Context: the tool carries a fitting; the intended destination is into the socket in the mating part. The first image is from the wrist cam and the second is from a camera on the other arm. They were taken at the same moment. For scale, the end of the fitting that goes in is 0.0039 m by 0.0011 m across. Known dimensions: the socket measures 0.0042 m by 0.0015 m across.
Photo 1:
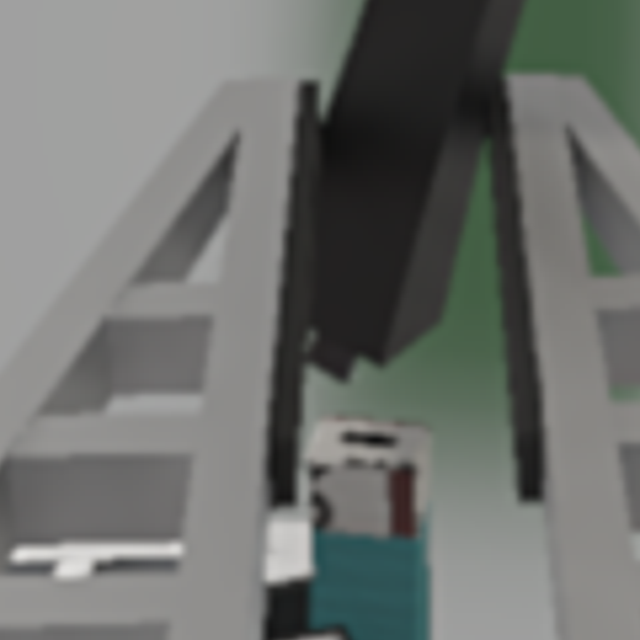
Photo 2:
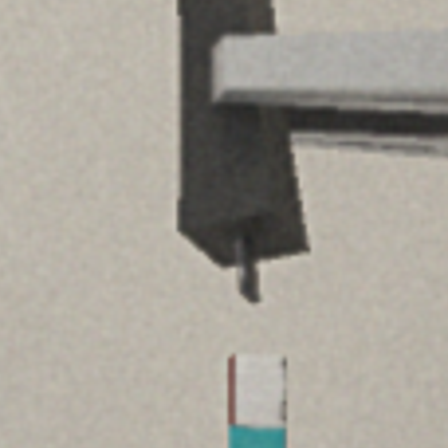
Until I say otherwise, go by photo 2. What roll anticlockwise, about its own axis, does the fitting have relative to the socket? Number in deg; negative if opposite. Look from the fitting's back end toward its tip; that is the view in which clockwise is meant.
-19.3

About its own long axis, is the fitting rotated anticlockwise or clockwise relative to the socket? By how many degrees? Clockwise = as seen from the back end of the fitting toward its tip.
Clockwise, 19.3 degrees

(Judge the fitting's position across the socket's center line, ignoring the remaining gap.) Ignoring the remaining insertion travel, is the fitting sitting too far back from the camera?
No.

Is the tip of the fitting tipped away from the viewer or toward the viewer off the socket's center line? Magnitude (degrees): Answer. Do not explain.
Toward, 16.1 degrees

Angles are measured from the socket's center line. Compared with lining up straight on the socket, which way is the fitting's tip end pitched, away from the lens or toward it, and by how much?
Toward the lens, 16.1°

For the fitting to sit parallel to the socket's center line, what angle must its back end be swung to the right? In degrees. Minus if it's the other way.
+4.3

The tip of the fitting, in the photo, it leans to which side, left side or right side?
right

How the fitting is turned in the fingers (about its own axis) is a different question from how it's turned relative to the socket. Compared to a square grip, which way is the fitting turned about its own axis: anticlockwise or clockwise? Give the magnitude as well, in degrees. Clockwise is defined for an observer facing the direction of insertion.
Clockwise, 29.9 degrees

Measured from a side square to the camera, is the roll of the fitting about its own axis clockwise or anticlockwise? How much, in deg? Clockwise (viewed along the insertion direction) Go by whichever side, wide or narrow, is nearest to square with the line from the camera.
Hard to tell from this view: somewhere between 32.0 degrees clockwise and 12.0 degrees anticlockwise. I'd look again from closer, or from another side.
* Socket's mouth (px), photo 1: (368, 439)
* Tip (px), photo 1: (327, 371)
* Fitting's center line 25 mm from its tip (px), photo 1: (422, 73)
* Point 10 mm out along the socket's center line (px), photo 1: (365, 325)
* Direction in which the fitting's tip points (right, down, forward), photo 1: [-0.30, 0.87, 0.40]
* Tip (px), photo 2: (250, 297)
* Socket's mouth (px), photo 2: (257, 356)
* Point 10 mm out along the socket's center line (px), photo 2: (257, 249)
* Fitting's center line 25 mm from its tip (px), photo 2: (230, 51)
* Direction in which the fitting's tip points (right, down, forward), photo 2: [0.09, 0.97, -0.22]
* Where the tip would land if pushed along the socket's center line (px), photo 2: (249, 355)
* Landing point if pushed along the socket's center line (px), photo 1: (329, 430)

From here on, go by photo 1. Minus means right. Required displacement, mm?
-2.8 mm
